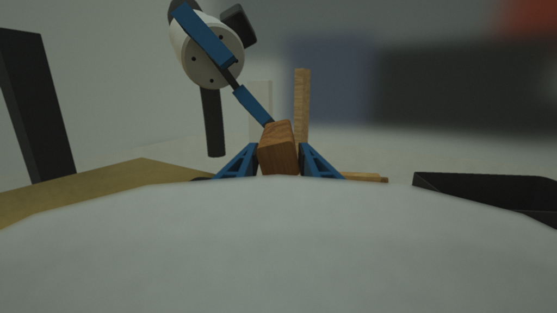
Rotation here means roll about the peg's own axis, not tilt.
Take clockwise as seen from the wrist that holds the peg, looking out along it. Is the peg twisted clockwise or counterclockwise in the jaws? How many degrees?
counterclockwise, 14°

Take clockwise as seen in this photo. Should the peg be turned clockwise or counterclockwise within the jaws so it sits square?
clockwise
